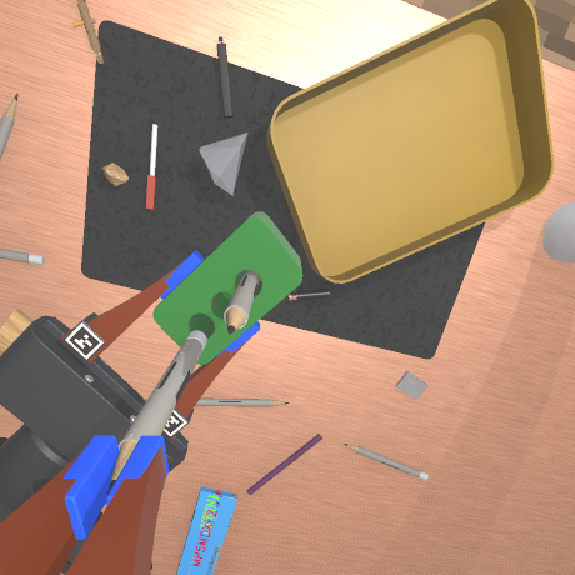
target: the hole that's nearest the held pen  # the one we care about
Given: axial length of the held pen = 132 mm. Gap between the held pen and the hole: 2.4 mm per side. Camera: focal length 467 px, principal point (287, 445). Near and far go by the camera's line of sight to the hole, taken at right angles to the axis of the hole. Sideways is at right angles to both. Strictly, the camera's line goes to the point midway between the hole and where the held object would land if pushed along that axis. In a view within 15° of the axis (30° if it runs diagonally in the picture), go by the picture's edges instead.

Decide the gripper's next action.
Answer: It's lined up and straight, so push it straight in.
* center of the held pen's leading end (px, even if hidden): (197, 339)
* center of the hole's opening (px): (201, 326)
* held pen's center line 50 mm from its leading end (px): (176, 376)
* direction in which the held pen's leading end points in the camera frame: [0.00, -0.50, 0.87]
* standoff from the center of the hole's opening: 23.4 mm
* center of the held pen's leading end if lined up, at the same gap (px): (193, 339)
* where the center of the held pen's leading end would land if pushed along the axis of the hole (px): (205, 326)
